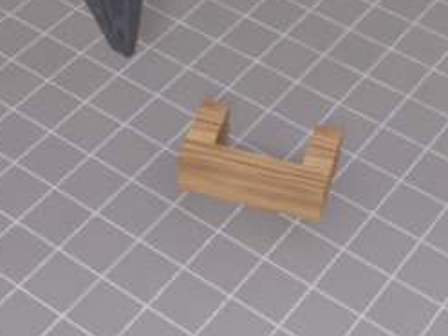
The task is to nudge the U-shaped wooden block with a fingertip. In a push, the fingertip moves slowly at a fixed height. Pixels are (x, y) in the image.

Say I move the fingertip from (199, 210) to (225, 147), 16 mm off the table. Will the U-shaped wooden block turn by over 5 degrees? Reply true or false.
true
